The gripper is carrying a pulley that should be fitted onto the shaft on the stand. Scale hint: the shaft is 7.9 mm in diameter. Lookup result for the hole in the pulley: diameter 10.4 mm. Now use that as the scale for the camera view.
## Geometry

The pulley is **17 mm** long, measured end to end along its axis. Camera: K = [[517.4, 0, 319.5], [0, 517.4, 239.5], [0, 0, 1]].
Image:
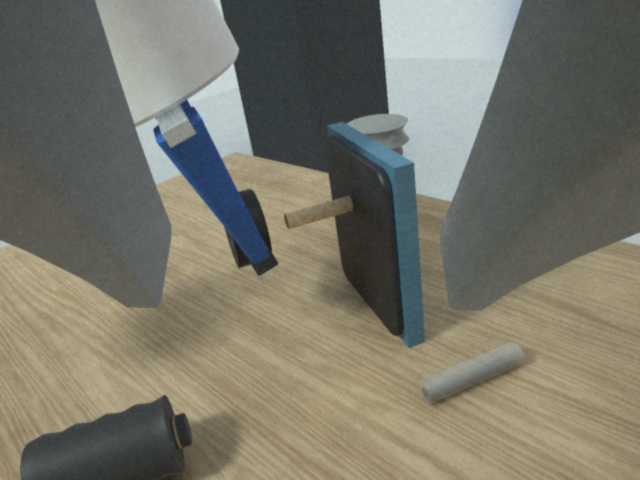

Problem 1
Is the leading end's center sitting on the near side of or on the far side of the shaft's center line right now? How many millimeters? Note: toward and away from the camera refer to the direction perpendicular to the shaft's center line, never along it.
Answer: Can't tell exactly from this view: probably between 1.0 mm to the near side and 11.0 mm to the far side. I'd look again from closer, or from another side.
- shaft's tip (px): x=286, y=221
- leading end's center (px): x=261, y=223
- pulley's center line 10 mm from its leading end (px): x=241, y=229
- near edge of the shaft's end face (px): x=287, y=221
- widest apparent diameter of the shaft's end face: 16 px
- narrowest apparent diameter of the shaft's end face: 3 px
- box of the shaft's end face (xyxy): [283, 213, 289, 229]
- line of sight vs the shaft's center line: 80°
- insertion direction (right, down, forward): [0.93, -0.28, 0.23]
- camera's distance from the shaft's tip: 25.7 cm
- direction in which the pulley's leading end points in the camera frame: [0.93, -0.28, 0.23]
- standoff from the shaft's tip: 11.7 mm
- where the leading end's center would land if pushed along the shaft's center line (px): x=283, y=217
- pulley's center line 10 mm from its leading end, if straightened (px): x=241, y=229
